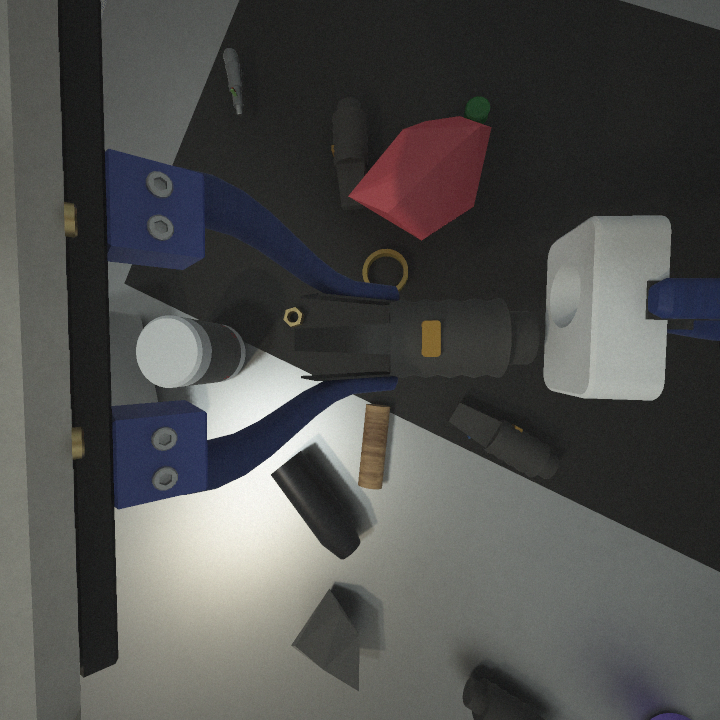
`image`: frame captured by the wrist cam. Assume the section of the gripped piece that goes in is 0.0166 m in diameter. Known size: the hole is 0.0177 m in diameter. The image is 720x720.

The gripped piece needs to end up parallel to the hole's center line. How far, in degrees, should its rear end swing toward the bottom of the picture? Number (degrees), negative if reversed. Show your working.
Tip at (528, 337)
50 mm back along its center line: (366, 339)
If it were straight, that would be at (366, 334)
The difference has a component of 4.4 px toward the bottom of the picture
At about 3.13 px/mm, that's 4.4 / 3.13 = 1.4 mm
Its rear end leans asin(1.4 / 50) = 2° that way, so its tip points toward the top of the picture
Answer: -2

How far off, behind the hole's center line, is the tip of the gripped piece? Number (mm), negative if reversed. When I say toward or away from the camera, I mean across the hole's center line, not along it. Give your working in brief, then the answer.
Tip at (528, 337), hole at (564, 295)
Gap along the axis ≈ 4.7 mm
Pushed straight in, it lands at (544, 338)
Its miss has a component of 16.0 px away from the viewer
Scale that way ≈ 1.49 px/mm
Offset = 16.0 / 1.49 = 10.7 mm
Answer: 10.7

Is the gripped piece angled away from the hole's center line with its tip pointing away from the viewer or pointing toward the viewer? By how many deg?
Away, 1°
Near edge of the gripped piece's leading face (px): (539, 339)
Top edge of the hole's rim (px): (566, 262)
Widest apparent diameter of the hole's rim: 66 px
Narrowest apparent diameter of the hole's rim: 29 px
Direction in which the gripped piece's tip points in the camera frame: [1.00, -0.01, -0.07]
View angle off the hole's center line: 66°
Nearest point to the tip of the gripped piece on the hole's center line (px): (546, 295)
